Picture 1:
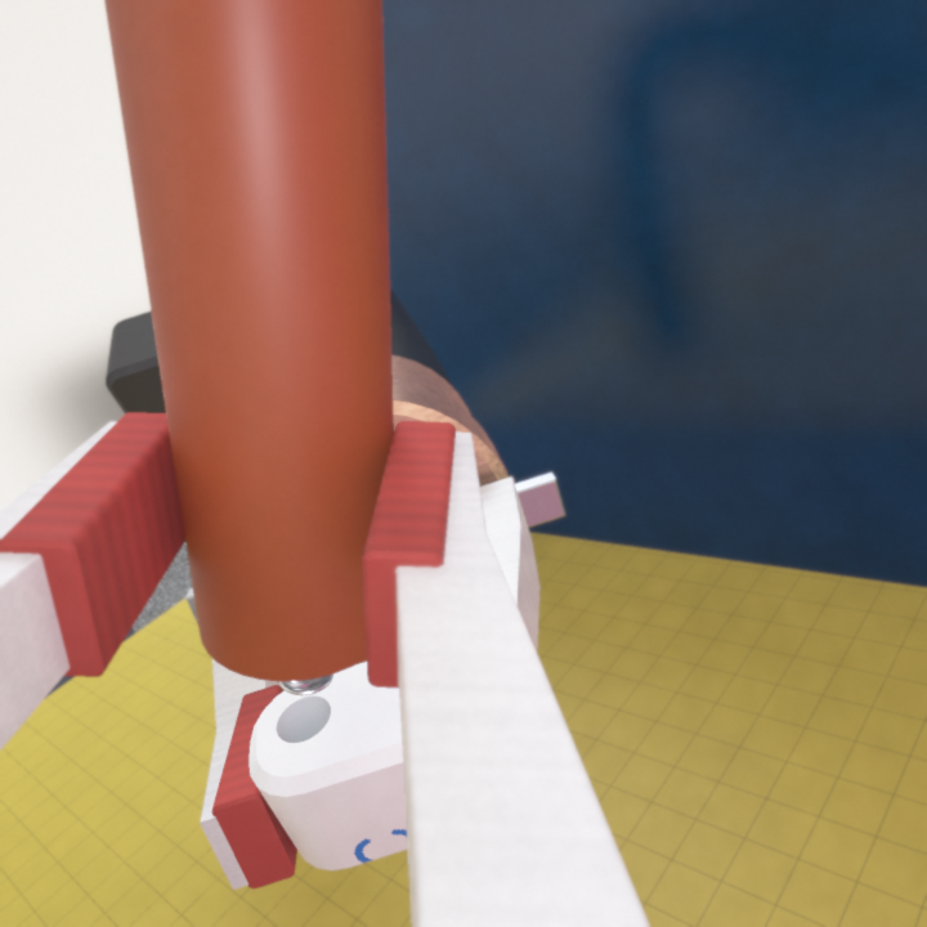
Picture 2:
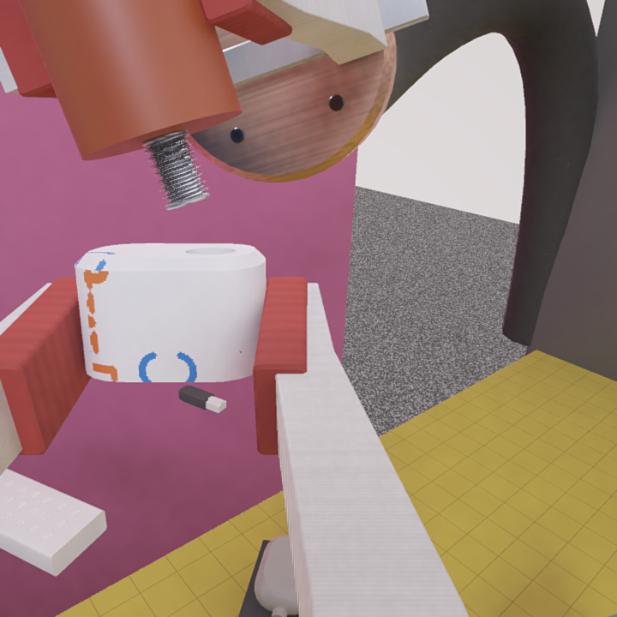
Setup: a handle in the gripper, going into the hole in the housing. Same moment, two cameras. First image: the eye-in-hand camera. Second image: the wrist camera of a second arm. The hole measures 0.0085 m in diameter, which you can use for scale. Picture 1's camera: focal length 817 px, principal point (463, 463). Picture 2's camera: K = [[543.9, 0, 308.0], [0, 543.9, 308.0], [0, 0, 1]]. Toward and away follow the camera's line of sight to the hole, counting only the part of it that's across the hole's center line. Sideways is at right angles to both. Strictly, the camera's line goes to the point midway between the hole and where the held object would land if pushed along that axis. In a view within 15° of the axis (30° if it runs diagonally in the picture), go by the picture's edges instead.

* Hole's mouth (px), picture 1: (303, 718)
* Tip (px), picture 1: (306, 677)
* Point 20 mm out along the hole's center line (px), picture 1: (250, 622)
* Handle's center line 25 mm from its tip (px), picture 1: (293, 526)
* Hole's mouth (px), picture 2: (210, 251)
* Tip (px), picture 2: (188, 203)
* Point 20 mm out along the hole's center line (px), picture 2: (205, 127)
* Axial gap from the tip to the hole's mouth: 8.0 mm
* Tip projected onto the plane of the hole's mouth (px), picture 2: (191, 250)
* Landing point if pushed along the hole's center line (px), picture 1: (325, 714)
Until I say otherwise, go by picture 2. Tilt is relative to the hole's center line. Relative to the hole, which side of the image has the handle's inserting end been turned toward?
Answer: Right
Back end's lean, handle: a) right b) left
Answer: b
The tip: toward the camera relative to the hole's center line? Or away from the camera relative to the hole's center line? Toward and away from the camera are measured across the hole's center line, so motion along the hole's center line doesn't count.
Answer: Away
